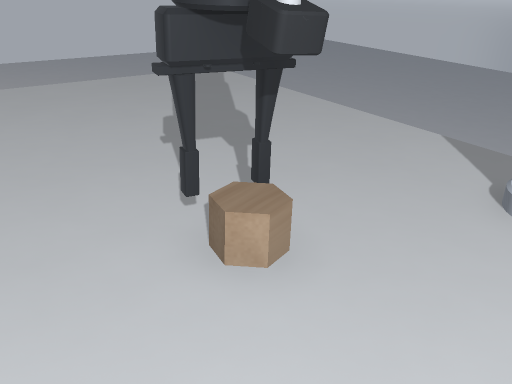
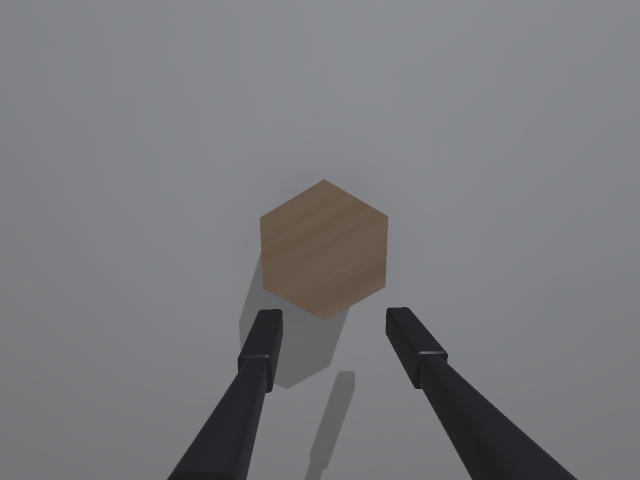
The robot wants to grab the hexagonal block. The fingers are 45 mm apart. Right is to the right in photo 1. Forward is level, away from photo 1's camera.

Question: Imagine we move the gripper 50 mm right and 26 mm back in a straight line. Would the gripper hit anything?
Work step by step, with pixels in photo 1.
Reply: Path of the gripper's tip: (226, 186) to (297, 203)
Height above the table: 35 mm to 35 mm
After 12 mm, a finger hits the hexagonal block at (213, 192).
Answer: Yes.
